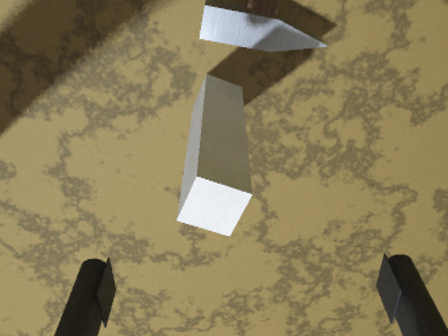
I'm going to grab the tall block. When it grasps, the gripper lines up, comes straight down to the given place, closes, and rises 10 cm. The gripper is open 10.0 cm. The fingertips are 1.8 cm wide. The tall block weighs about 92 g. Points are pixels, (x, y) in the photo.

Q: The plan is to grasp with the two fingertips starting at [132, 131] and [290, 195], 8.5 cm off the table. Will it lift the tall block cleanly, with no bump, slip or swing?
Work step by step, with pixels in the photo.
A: Way in: clear.
The fingers overlap it by 4.2 cm from their tips.
Width at the pads: 2.8 cm
Once gripped, the pads press on it head-on.
Weight: about 92 g
Center of mass: [215, 140], 0.3 cm horizontally from the middle of where it's gripped
The pads can hold that.
Answer: Yes
